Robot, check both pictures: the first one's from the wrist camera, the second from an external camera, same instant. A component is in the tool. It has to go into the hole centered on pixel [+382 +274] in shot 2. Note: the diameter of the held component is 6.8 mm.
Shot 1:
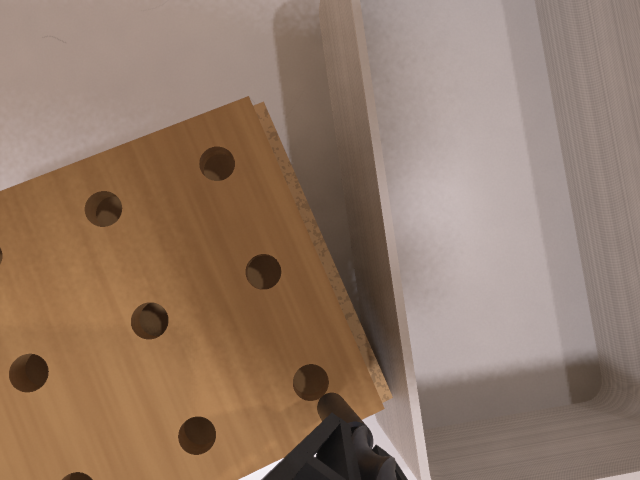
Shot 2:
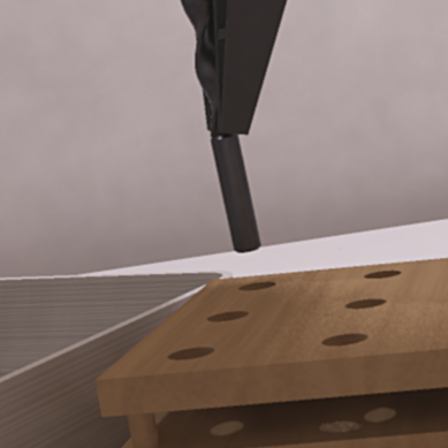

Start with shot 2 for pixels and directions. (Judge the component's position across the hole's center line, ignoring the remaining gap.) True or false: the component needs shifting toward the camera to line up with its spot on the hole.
True
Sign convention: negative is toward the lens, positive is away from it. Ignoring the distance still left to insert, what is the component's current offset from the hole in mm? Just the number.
11.7
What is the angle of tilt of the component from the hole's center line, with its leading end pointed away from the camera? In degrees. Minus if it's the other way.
1
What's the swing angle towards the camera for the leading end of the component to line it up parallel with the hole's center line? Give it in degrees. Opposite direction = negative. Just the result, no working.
1
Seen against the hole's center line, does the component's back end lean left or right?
left
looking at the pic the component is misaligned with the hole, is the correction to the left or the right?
to the right
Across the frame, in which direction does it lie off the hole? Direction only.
left
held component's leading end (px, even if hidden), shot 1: [331, 406]
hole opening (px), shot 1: [197, 435]
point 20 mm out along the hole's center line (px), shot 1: [179, 468]
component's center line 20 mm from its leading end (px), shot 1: [346, 429]
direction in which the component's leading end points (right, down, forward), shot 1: [-0.13, 0.14, 0.98]
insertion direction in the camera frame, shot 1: [-0.09, 0.09, 0.99]
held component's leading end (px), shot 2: [248, 250]
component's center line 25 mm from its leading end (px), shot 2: [226, 149]
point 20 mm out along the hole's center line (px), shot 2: [372, 192]
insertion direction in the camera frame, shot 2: [0.10, 0.97, 0.23]
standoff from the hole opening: 8.0 mm
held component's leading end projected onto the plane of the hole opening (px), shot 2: [253, 282]
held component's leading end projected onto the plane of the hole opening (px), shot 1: [327, 398]
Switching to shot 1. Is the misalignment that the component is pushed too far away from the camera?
No
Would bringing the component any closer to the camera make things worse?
Yes
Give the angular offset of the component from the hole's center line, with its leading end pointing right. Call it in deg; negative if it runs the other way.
-2
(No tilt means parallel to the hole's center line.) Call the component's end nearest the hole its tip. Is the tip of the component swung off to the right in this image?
No.
